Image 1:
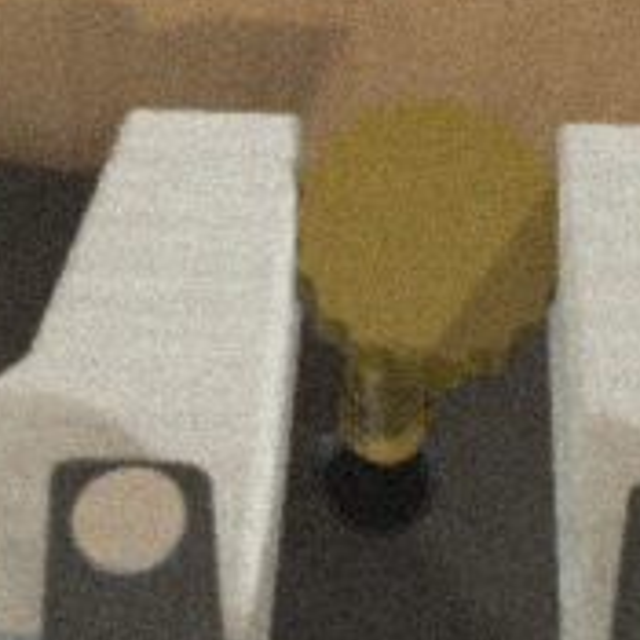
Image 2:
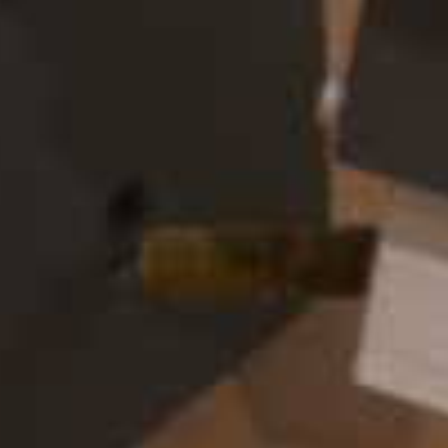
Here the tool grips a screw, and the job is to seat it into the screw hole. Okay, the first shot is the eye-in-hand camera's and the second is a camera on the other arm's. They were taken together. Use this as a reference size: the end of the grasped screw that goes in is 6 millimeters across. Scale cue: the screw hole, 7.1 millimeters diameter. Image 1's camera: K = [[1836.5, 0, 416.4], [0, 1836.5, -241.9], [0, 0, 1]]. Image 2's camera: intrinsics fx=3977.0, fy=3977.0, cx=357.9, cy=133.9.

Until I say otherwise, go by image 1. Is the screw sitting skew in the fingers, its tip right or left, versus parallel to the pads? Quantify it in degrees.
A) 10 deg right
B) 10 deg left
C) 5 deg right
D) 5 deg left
D
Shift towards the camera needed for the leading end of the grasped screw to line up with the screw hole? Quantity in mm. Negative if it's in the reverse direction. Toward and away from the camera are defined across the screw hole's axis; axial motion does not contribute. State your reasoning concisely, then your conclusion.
Image 1: tip at (383, 417), screw hole at (377, 470)
Image 2: tip at (156, 264), screw hole at (126, 231)
Let g be the gap along the axis, d the offset away from image 1's camera, and s the offset to the right in image 1
s ≈ -0.4 mm
In image 1 it looks 3.3 mm out along the axis: 0.38 g + 0.93 d = 3.3
In image 2 it looks 2.7 mm out along the axis: 0.9 g + 0.12 d - 0.42 s = 2.7
Solving: g = 2.5 mm, d = 2.5 mm
So: 2.5
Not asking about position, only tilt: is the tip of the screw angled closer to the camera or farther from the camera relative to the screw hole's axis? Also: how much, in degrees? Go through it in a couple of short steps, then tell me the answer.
If it were straight, the screw would be seen about 24° from end-on
It's seen about 16° from end-on
Its tail end leans 24 - 16 = 8° closer to the camera, so its tip points farther from the camera
So: farther, 8 deg
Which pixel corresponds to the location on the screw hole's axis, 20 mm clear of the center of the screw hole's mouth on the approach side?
(407, 336)
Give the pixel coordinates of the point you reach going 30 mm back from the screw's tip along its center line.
(424, 255)
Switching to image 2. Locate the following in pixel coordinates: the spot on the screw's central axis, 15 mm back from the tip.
(324, 262)
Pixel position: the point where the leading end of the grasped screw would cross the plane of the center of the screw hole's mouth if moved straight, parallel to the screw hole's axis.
(128, 261)
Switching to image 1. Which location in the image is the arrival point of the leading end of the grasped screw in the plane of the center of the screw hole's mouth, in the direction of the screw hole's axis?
(379, 433)
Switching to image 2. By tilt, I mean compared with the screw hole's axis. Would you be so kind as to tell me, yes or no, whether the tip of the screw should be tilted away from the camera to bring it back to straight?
No
